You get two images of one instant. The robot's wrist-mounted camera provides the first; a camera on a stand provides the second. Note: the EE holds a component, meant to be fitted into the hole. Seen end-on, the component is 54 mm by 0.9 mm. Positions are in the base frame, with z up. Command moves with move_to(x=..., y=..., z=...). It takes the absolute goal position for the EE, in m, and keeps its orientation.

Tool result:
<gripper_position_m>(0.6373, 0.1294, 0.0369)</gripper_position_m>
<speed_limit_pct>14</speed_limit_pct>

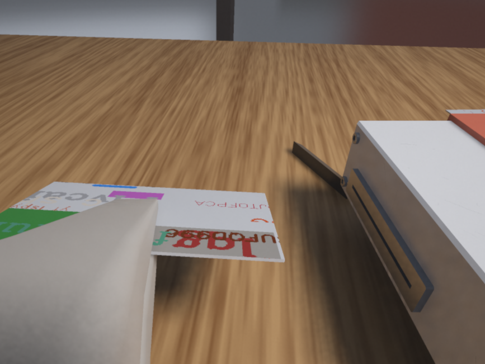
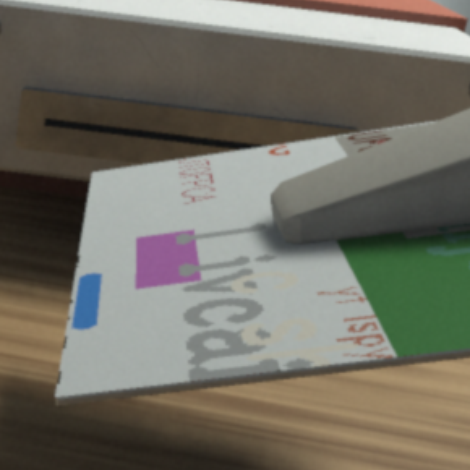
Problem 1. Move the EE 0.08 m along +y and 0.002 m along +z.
move_to(x=0.6373, y=0.2094, z=0.0389)
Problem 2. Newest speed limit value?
14%
